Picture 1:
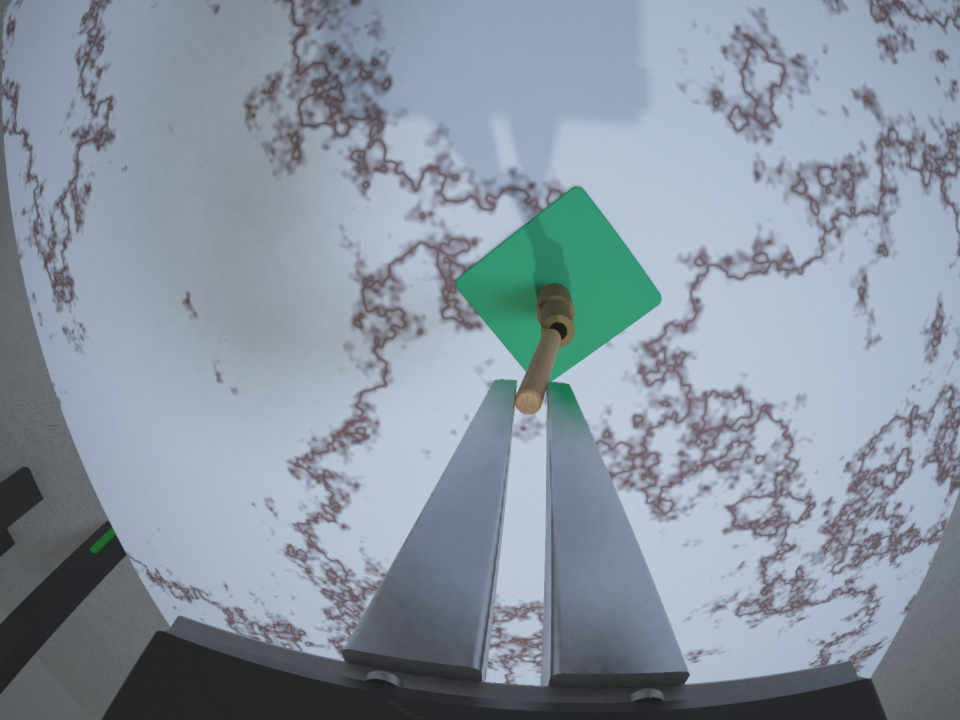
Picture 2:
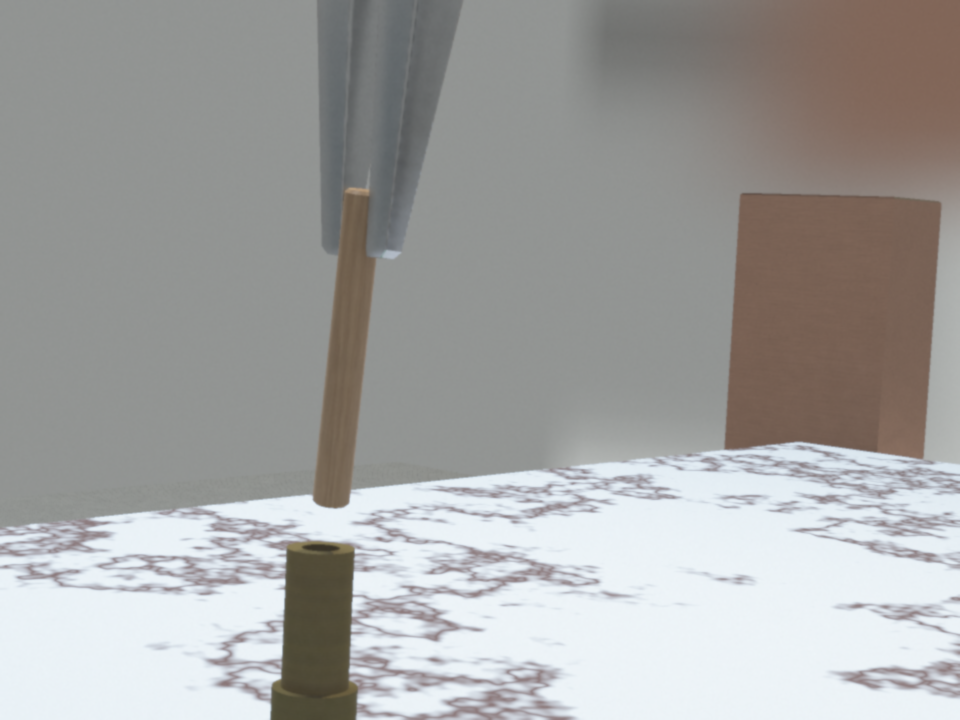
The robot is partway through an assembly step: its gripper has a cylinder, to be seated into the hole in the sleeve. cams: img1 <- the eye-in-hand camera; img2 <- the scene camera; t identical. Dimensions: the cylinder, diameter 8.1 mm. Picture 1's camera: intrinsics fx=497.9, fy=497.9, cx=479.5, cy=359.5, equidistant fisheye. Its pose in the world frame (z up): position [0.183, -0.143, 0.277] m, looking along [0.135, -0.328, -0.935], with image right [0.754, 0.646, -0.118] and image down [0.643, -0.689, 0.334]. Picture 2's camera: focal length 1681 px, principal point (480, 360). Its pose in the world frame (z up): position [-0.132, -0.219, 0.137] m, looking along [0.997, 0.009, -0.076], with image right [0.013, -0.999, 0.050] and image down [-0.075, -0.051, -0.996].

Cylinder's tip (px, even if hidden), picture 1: (551, 337)
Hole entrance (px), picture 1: (557, 331)
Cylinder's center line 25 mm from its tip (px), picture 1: (544, 356)
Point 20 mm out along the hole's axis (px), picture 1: (559, 345)
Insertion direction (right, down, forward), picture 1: [0.12, -0.33, 0.94]
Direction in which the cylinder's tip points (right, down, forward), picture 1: [0.23, -0.32, 0.92]
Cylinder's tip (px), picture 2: (330, 504)
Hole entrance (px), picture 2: (320, 547)
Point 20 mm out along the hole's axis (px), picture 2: (324, 456)
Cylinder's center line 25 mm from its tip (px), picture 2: (342, 391)
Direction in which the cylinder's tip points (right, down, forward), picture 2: [-0.12, 0.98, 0.17]
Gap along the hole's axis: 10.0 mm
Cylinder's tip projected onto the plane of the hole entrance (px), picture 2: (328, 550)
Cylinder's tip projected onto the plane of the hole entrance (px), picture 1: (550, 331)
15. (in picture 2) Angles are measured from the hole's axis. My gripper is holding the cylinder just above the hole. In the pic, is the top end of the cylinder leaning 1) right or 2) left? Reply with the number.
1
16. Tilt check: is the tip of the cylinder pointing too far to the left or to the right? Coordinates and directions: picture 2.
left
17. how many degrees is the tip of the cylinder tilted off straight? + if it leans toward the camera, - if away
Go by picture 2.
-6°
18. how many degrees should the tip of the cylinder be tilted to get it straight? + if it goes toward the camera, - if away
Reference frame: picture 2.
+6°
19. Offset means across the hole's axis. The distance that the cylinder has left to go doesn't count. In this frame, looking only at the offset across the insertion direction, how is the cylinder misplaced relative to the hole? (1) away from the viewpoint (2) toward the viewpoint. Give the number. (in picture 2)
2
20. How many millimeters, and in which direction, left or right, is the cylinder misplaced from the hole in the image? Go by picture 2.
1.7 mm, right
